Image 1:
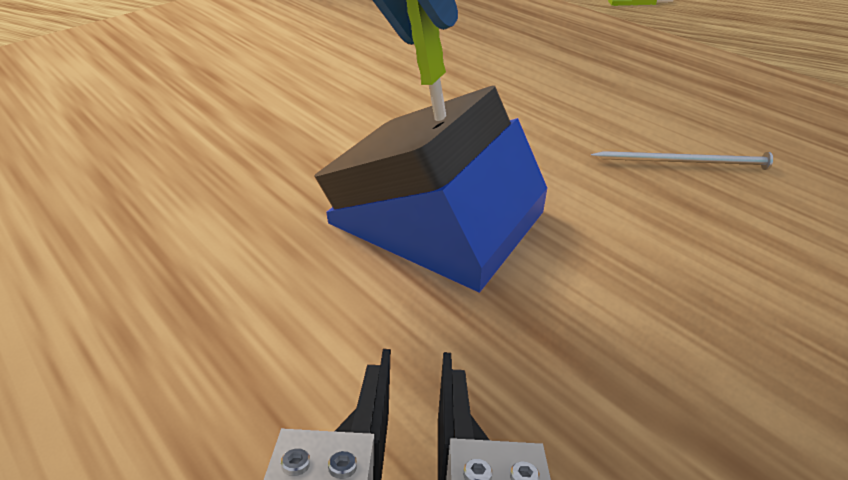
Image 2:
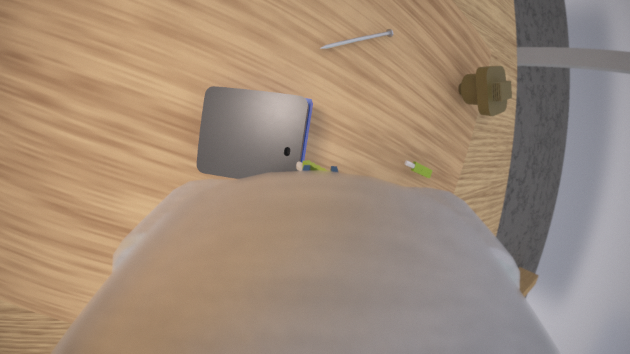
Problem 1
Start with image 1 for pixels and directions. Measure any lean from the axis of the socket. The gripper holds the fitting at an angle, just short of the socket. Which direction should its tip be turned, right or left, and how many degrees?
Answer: Right, 15 degrees
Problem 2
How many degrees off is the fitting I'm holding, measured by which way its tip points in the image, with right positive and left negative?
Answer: -15°
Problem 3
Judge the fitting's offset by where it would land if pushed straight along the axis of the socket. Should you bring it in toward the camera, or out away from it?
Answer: Out away from it
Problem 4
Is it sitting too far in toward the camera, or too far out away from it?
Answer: Too far in toward the camera
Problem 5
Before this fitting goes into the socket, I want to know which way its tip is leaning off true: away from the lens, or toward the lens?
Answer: Away from the lens
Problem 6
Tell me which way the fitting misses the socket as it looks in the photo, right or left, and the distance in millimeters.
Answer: Right, 1.7 millimeters
